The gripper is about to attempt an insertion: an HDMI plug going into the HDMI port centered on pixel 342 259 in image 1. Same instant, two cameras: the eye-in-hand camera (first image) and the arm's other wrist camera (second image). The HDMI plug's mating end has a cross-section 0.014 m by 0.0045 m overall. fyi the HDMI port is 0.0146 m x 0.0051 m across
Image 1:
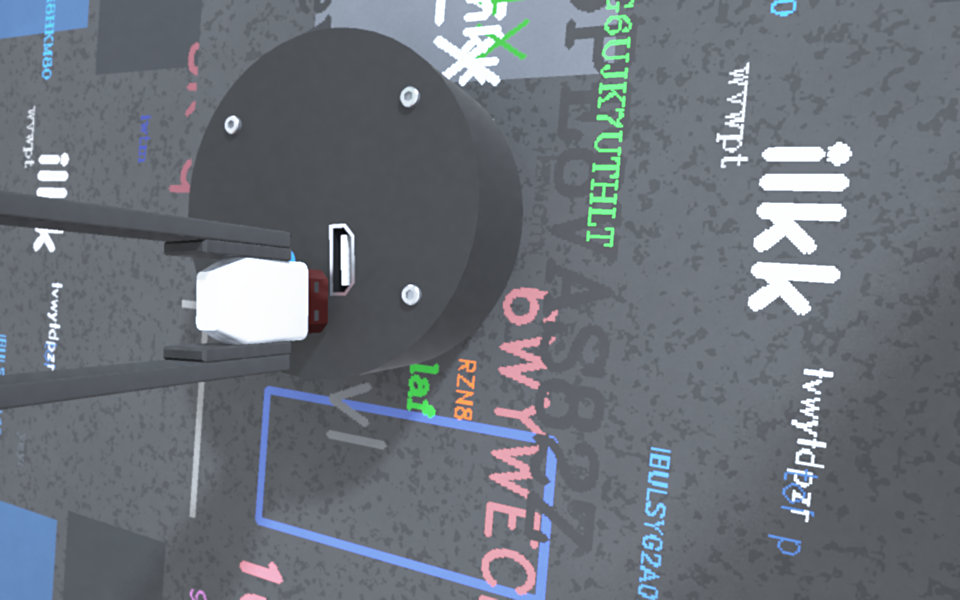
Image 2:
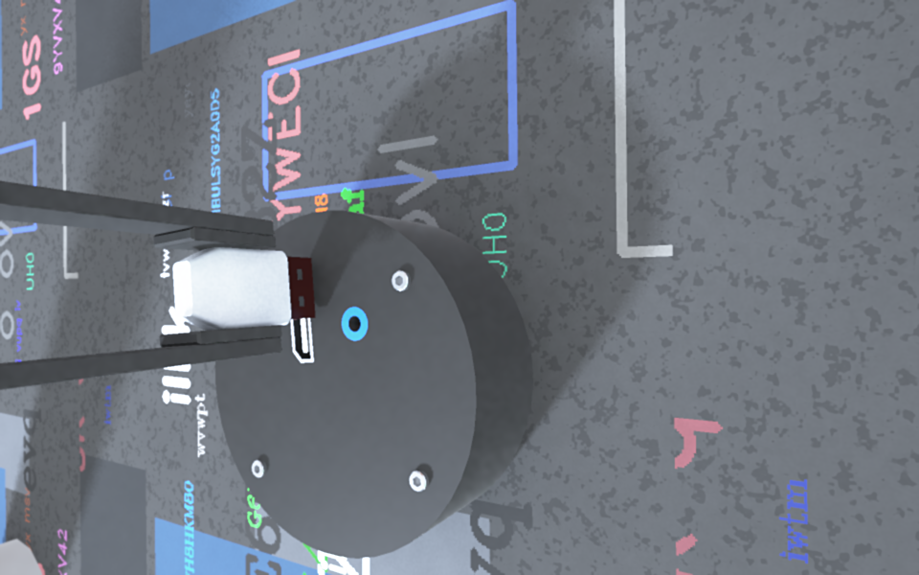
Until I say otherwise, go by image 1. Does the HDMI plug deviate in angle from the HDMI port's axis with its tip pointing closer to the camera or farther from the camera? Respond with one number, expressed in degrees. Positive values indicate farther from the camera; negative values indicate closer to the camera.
0

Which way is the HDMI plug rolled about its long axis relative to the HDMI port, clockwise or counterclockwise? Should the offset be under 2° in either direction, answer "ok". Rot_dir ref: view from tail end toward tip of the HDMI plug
ok

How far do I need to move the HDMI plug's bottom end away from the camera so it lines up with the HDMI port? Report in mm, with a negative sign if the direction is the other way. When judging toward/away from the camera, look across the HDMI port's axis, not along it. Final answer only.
-4.1

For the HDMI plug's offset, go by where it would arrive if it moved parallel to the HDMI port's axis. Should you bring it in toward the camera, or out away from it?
In toward the camera

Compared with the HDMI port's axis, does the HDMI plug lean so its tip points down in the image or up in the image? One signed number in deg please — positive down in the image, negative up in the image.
0
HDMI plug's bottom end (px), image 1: (320, 301)
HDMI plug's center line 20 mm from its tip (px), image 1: (255, 301)
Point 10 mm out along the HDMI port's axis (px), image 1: (313, 256)
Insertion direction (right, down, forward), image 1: [0.38, 0.01, 0.92]
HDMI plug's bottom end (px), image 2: (307, 288)
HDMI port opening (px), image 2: (301, 329)
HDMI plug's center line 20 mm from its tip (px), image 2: (235, 289)
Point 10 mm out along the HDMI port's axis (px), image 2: (268, 331)
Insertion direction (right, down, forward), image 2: [0.51, 0.00, 0.86]
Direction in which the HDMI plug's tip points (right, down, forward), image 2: [0.51, 0.00, 0.86]
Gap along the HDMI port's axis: 1.6 mm
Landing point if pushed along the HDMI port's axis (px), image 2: (312, 288)
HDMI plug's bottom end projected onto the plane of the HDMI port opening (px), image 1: (324, 301)

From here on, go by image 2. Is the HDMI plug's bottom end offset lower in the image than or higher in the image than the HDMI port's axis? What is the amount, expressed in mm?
9.5 mm higher
